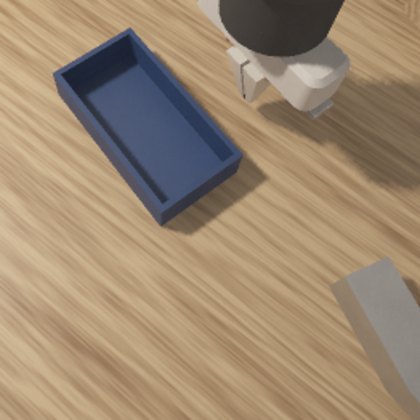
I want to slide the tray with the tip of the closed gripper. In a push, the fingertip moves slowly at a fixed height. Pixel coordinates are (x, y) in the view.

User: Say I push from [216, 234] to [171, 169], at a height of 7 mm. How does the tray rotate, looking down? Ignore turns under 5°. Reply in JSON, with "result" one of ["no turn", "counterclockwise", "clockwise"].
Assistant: {"result": "no turn"}
